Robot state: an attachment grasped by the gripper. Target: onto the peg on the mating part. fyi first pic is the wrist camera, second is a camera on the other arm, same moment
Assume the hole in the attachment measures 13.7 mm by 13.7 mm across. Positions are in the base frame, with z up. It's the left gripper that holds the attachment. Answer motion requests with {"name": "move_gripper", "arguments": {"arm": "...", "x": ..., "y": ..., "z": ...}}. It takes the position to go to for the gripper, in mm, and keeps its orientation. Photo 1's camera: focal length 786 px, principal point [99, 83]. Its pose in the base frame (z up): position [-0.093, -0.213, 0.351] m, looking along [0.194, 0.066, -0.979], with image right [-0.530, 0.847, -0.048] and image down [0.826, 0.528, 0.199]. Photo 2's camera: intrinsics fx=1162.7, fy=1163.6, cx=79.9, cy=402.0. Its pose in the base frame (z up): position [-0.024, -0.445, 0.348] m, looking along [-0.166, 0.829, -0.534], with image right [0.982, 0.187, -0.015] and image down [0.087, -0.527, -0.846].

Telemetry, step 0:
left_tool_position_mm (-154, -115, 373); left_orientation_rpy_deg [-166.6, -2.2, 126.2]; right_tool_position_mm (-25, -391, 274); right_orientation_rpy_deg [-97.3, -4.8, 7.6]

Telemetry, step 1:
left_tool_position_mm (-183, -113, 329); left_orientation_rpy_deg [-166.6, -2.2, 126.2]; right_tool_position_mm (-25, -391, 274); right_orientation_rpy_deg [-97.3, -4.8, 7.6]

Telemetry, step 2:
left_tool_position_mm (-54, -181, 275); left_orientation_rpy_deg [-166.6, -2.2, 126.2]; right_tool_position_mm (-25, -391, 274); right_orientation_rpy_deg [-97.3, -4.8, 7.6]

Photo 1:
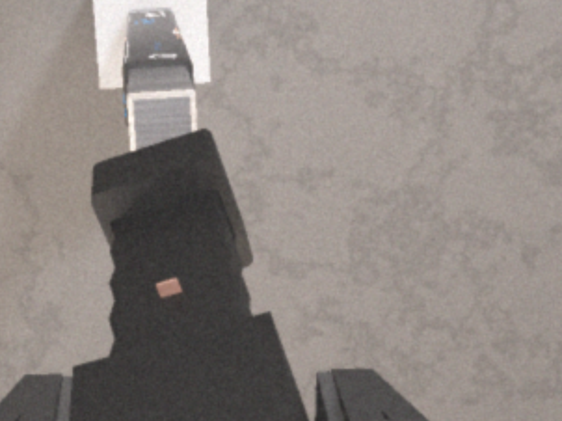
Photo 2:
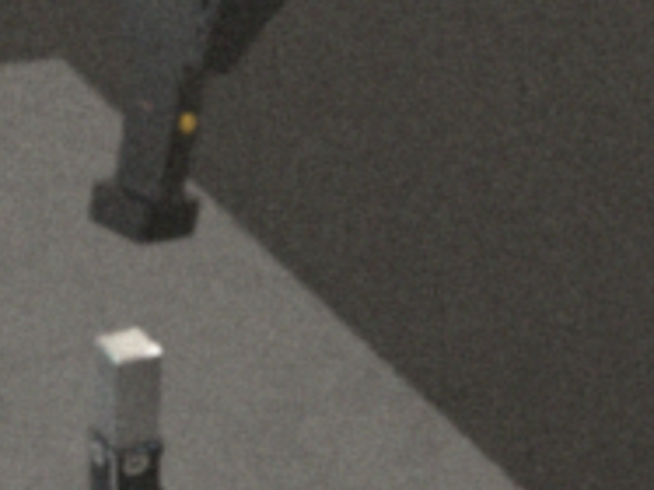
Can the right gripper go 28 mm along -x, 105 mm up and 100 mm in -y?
{"name": "move_gripper", "arguments": {"arm": "right", "x": -53, "y": -491, "z": 379}}

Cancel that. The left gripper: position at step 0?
(-154, -115, 373)
